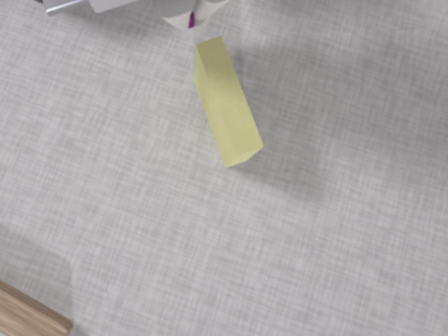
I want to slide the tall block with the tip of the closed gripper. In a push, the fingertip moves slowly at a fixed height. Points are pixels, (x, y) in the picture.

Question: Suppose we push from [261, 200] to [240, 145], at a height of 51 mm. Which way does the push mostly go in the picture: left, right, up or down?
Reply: up

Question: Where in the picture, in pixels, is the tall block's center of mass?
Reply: [223, 109]

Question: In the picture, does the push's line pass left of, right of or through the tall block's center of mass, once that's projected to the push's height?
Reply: Through it

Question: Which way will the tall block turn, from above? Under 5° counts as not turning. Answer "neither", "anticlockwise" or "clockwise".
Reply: neither
